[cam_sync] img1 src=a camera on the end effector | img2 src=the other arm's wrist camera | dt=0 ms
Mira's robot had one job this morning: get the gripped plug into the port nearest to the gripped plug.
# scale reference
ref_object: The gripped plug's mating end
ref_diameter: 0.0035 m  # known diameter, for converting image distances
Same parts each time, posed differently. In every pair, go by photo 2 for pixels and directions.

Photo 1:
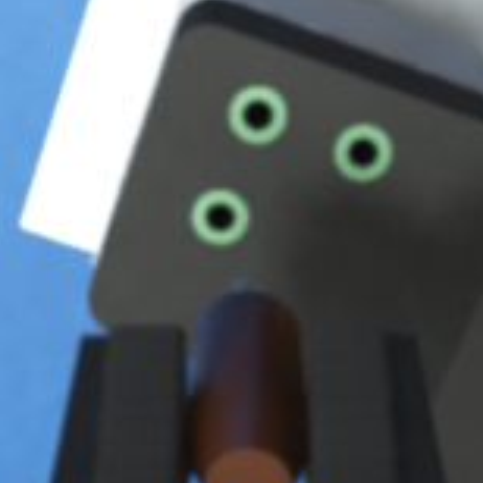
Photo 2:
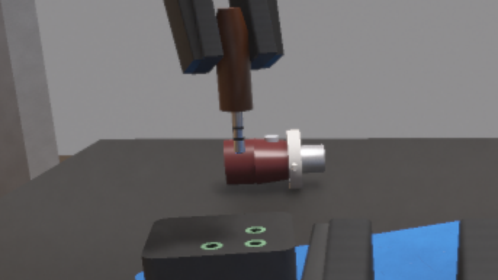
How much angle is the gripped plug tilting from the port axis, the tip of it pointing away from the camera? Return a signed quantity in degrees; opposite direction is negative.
0
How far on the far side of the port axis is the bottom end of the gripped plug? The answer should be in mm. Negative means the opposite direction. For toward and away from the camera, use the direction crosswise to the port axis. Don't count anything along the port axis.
-1.1
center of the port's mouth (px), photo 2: (255, 230)

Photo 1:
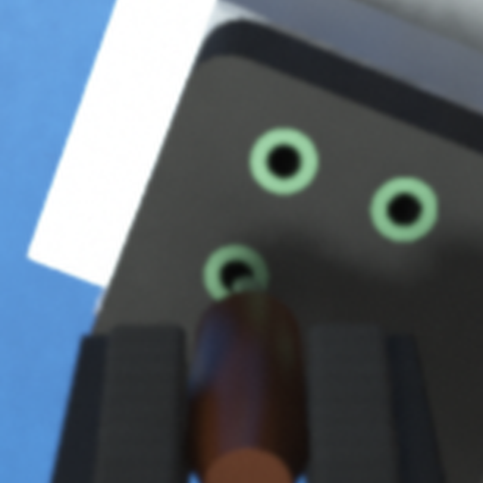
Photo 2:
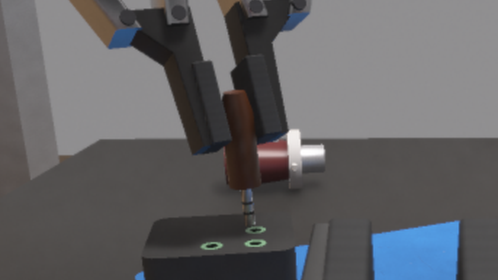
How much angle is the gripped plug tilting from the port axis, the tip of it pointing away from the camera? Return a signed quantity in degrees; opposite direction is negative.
1
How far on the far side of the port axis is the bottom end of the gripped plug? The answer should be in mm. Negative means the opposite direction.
0.7
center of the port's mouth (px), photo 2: (255, 230)

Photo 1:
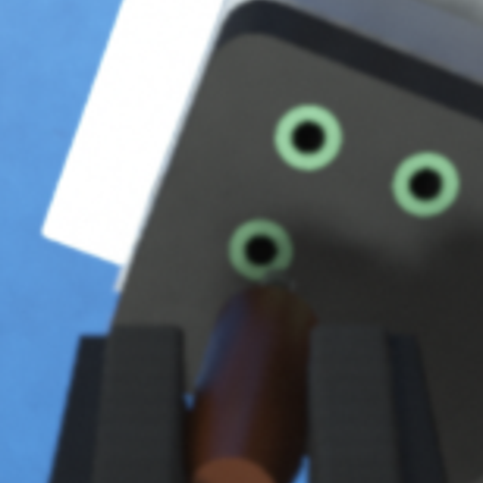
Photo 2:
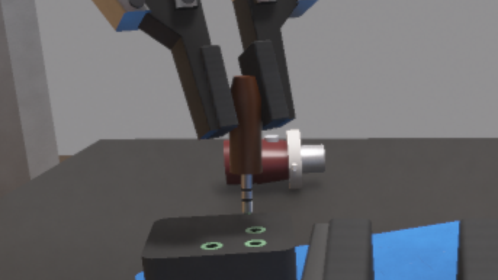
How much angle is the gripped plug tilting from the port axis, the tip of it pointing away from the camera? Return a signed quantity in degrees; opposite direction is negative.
-3
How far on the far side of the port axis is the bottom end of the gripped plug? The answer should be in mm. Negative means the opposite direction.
0.6
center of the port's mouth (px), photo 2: (255, 230)
